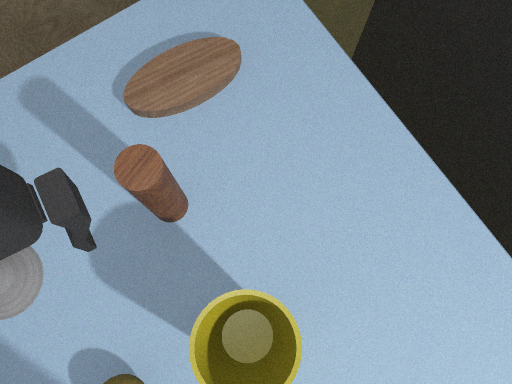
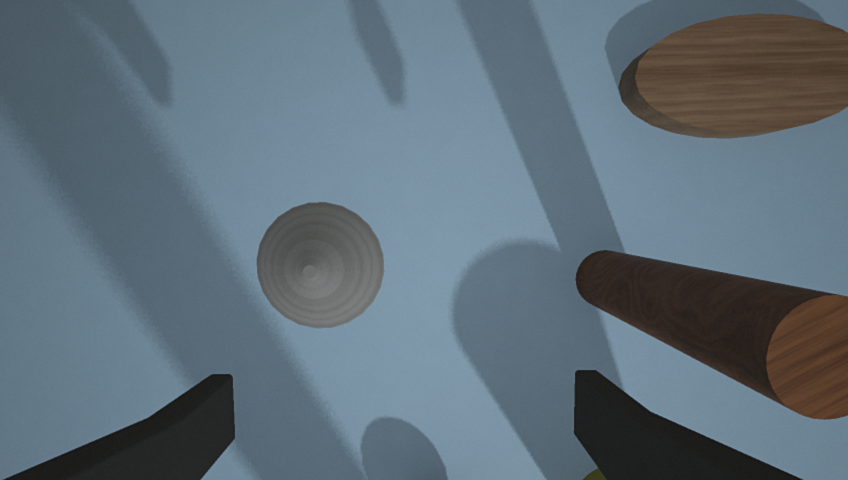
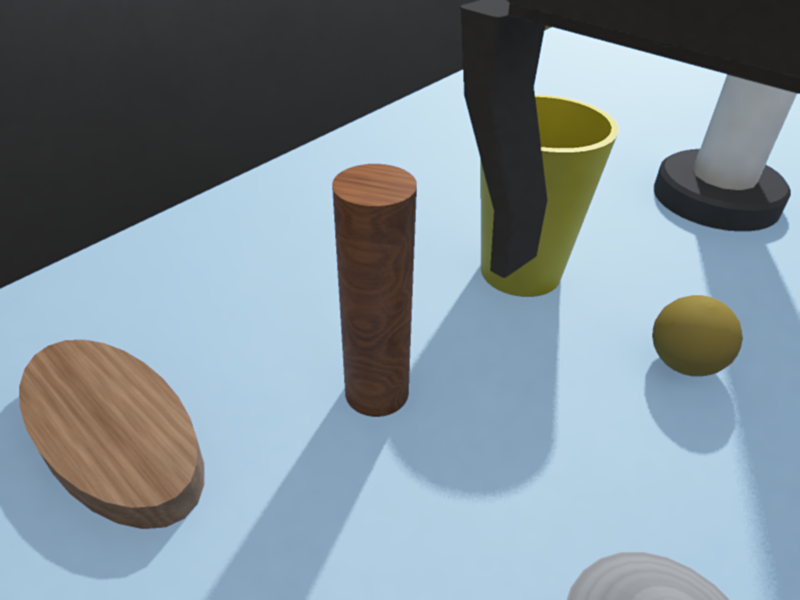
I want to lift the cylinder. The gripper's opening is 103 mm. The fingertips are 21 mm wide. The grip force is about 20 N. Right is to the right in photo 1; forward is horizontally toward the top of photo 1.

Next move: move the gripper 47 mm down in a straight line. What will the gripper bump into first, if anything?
Nothing
